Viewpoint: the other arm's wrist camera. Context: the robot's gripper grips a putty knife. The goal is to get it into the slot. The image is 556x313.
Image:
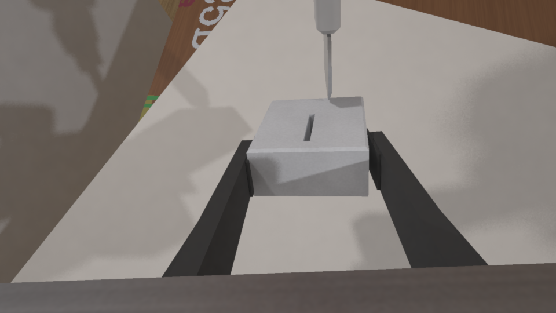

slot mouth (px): [309, 126]
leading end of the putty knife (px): [328, 96]
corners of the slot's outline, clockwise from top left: [309, 114], [315, 114], [309, 140], [303, 141]
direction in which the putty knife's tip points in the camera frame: [0.10, 0.78, 0.62]
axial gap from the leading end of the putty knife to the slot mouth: 1.6 mm
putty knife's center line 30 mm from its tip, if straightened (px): [324, 24]
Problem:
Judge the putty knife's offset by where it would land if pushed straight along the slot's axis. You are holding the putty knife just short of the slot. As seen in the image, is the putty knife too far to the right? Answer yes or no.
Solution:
Yes
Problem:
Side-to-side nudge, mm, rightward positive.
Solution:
-8.3 mm
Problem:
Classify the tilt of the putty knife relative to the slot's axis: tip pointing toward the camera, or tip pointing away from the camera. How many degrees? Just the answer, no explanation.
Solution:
away, 9°
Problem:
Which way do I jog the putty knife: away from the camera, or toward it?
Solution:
toward
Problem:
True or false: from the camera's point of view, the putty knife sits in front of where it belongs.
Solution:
False
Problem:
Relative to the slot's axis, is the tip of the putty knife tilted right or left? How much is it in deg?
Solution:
left, 1°
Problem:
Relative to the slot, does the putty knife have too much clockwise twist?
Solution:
No.
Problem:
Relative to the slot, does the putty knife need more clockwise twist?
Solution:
Yes.
